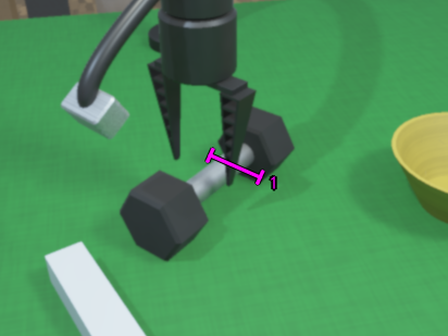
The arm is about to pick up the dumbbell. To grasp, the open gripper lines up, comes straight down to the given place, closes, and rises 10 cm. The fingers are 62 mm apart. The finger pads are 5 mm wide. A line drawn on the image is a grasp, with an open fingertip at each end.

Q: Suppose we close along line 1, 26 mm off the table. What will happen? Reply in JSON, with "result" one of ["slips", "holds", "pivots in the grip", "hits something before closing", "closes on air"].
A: {"result": "pivots in the grip"}
